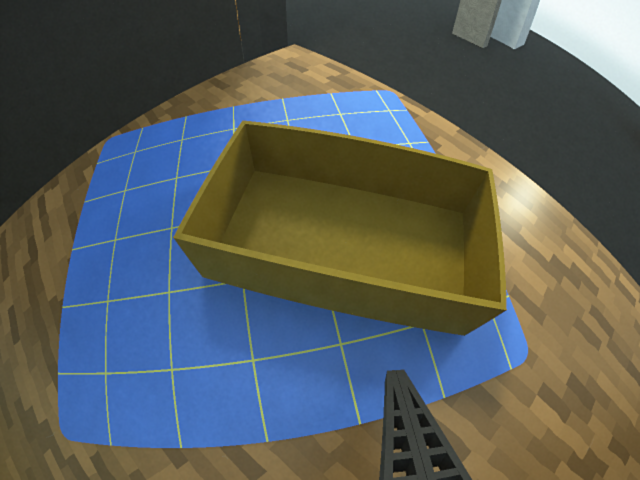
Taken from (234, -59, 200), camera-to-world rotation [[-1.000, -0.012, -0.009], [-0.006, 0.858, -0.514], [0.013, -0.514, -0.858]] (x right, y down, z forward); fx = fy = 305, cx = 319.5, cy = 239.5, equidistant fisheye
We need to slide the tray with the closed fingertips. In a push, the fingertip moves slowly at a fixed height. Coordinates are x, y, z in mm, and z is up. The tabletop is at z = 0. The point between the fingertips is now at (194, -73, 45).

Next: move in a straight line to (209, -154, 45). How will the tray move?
It slides along with almost no turn.

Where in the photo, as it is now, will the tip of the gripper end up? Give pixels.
(358, 237)

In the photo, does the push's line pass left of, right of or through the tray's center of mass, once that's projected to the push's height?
Through it
